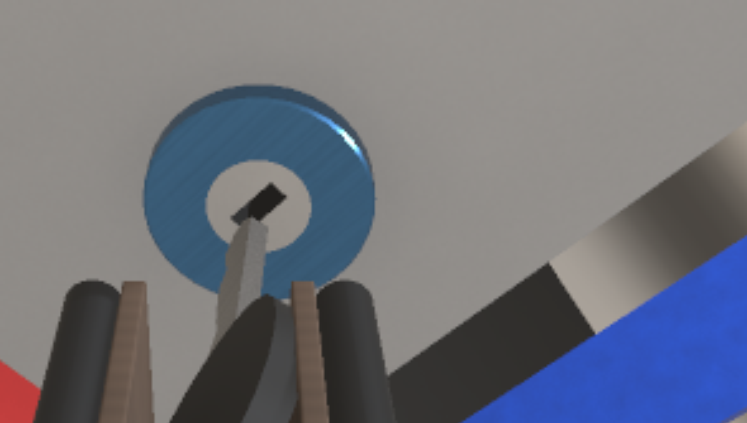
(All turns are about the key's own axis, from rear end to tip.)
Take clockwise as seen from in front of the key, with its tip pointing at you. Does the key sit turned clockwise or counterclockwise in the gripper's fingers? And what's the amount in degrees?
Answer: Counterclockwise, 31°
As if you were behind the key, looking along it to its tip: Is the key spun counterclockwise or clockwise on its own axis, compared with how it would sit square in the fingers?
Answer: Clockwise
